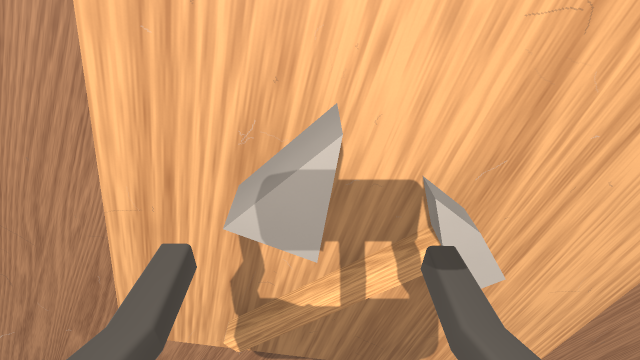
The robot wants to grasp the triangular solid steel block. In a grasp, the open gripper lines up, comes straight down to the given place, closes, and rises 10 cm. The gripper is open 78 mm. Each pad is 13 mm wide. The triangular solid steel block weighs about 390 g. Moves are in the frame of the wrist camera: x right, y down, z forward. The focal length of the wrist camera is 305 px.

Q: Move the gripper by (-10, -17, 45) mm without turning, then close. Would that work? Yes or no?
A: Yes

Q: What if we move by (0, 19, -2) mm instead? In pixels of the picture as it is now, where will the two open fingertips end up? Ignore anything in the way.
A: (191, 317) and (425, 317)

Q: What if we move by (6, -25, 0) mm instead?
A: (213, 182) and (442, 185)
